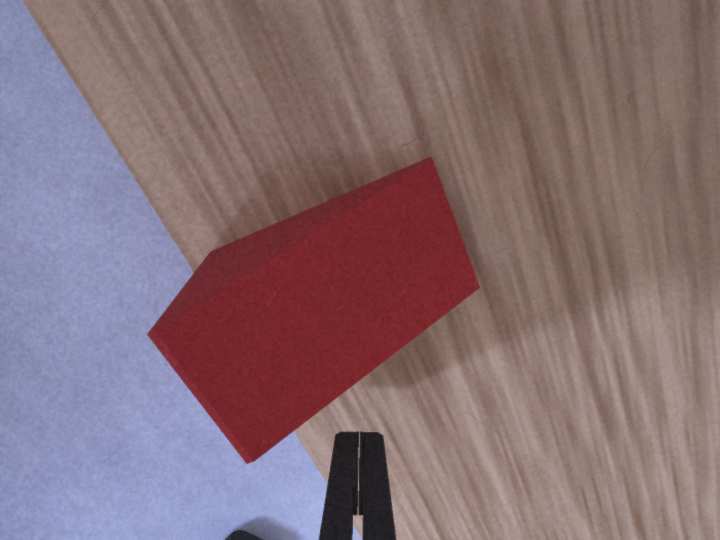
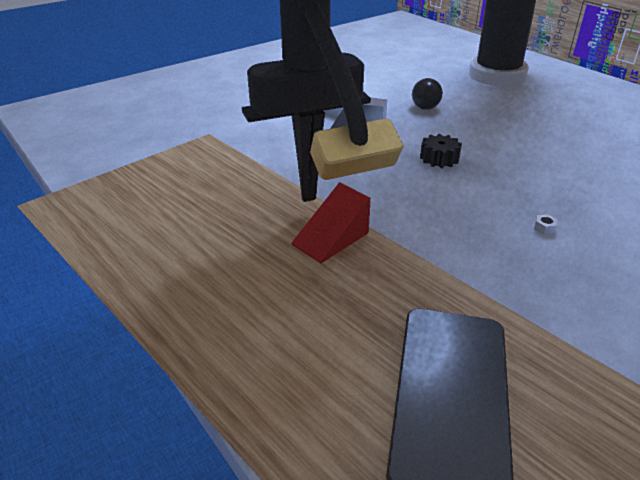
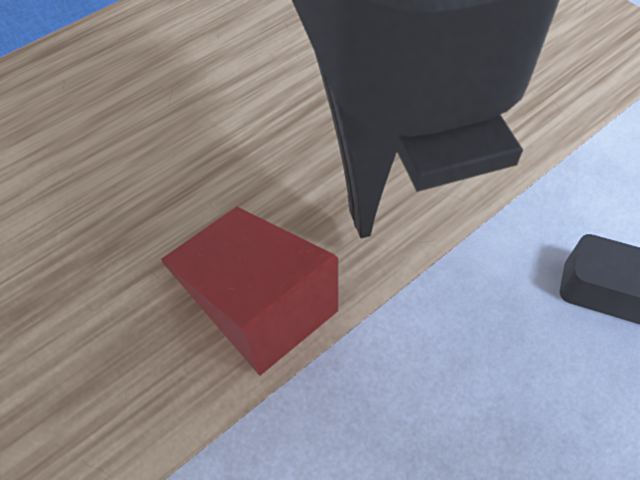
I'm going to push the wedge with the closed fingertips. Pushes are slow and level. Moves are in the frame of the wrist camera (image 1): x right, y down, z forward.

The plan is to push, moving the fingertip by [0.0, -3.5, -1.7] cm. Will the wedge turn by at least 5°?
Yes.
